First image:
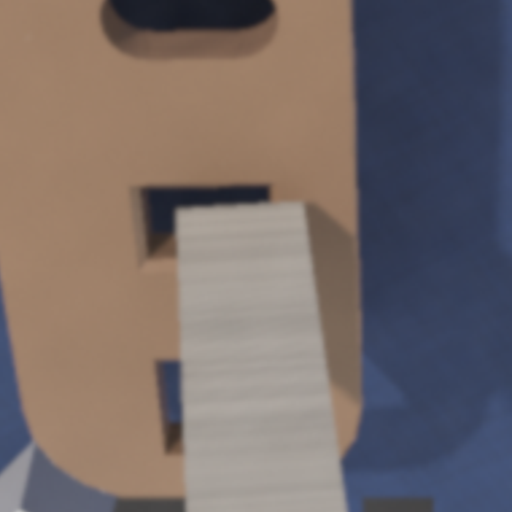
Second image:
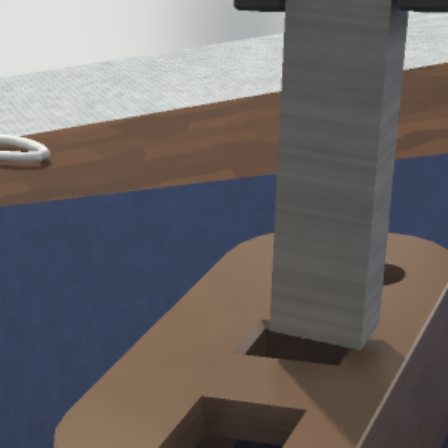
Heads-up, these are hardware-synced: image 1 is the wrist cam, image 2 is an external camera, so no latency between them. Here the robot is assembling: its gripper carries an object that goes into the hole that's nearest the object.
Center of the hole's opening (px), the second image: (298, 341)
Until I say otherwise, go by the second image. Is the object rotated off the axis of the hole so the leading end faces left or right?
Left
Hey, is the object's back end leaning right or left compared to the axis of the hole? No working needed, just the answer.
Right
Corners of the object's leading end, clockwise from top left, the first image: (176, 207), (302, 200), (304, 268), (181, 276)
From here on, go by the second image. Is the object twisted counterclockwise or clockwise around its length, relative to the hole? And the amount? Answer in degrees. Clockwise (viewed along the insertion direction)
1° clockwise
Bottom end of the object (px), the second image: (324, 328)
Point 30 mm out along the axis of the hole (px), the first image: (188, 377)
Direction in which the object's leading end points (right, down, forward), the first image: [-0.11, -0.55, 0.83]
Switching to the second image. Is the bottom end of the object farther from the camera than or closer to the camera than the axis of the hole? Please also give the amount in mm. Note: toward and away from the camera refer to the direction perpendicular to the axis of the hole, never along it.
1.2 mm closer
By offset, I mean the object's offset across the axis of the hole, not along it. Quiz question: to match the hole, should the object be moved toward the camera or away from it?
Away from it
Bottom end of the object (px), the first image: (241, 238)
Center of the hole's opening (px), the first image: (207, 228)
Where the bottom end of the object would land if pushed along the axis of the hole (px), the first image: (242, 225)
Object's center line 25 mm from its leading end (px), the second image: (334, 191)
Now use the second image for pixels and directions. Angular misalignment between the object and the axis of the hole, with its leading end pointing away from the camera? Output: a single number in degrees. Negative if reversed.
2
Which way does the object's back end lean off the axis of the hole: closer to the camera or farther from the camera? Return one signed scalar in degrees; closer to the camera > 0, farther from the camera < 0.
2
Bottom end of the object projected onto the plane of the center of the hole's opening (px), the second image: (325, 343)
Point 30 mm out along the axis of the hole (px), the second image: (289, 177)
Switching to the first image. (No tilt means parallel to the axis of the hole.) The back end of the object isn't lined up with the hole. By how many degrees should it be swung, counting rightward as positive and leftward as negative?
-6°
